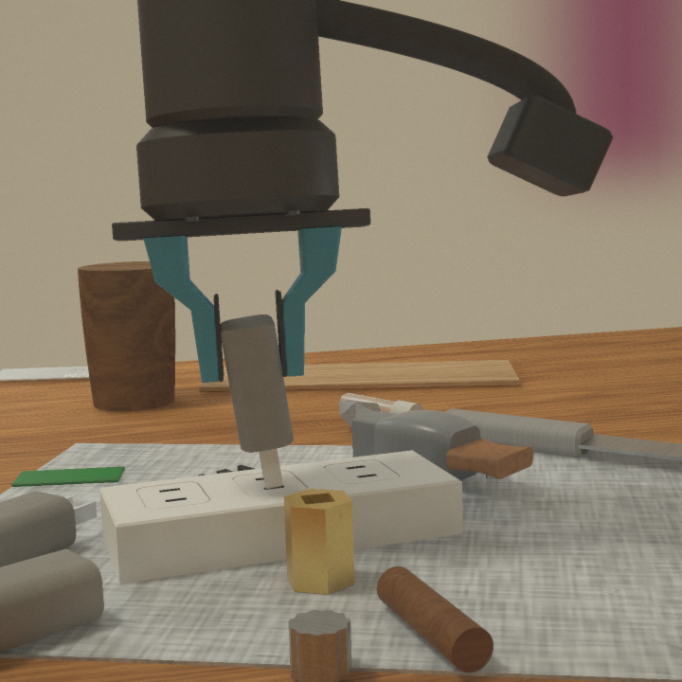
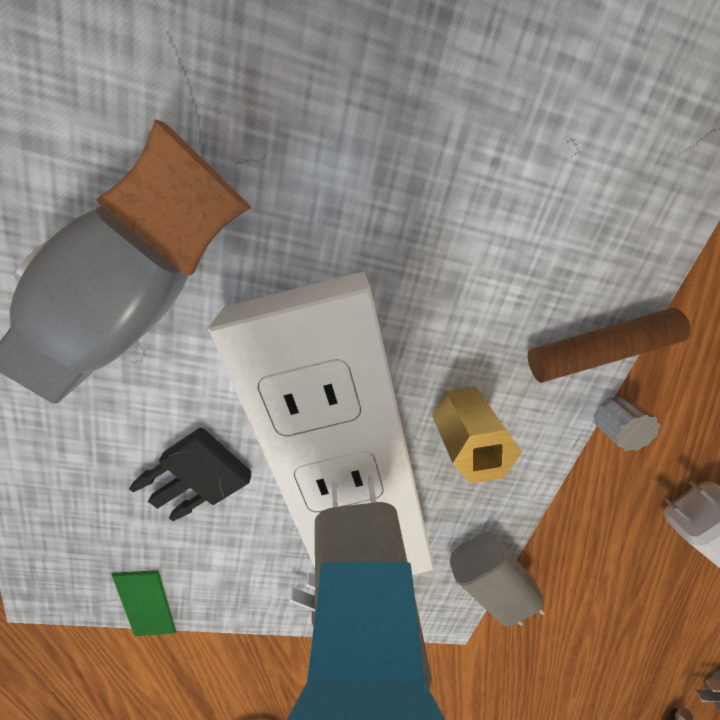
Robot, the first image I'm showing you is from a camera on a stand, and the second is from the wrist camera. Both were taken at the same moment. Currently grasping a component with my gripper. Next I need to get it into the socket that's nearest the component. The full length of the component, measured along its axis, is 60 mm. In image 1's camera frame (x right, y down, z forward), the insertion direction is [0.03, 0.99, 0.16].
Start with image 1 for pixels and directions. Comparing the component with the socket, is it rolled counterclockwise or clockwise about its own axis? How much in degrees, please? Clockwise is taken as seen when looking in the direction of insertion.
10 deg clockwise

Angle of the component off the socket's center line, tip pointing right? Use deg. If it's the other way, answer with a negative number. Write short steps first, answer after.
Tip at (273, 481)
50 mm back along its center line: (250, 349)
If it were straight, that would be at (267, 347)
The difference has a component of 16.9 px left
At about 2.8 px/mm, that's 16.9 / 2.8 = 6.0 mm
Its rear end leans asin(6.0 / 50) = 7° that way, so its tip points right
Answer: 7

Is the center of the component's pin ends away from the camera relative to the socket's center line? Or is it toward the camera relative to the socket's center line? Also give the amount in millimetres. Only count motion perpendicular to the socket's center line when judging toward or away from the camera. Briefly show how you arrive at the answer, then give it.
Image 1: tip at (273, 481), socket at (269, 482)
Image 2: tip at (352, 482), socket at (339, 482)
Let g be the gap along the axis, d the offset away from image 1's camera, and s the offset to the right in image 1
s ≈ 1.3 mm
In image 1 it looks 0.3 mm out along the axis: 0.96 g + 0.28 d = 0.3
In image 2 it looks 4.3 mm across the axis (right is positive): -1.0 d + 0.03 s = 4.3
Solving: g = 1.6 mm, d = -4.3 mm
Answer: 4.3 mm toward

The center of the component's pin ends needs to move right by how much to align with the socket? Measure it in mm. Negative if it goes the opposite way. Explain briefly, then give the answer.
Tip at (273, 481), socket at (269, 482)
Gap along the axis ≈ 1.6 mm
Pushed straight in, it lands at (273, 486)
Its miss has a component of 3.6 px right
Scale that way ≈ 2.73 px/mm
Offset = 3.6 / 2.73 = 1.3 mm
Answer: -1.3

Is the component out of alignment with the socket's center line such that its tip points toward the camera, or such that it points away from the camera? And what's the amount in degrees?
2 deg away

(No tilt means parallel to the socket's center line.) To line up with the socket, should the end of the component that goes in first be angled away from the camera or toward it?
toward
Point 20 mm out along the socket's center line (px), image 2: (341, 529)
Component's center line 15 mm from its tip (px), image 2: (356, 520)
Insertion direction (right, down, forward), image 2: [-0.09, -0.44, 0.89]
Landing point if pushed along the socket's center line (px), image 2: (351, 479)
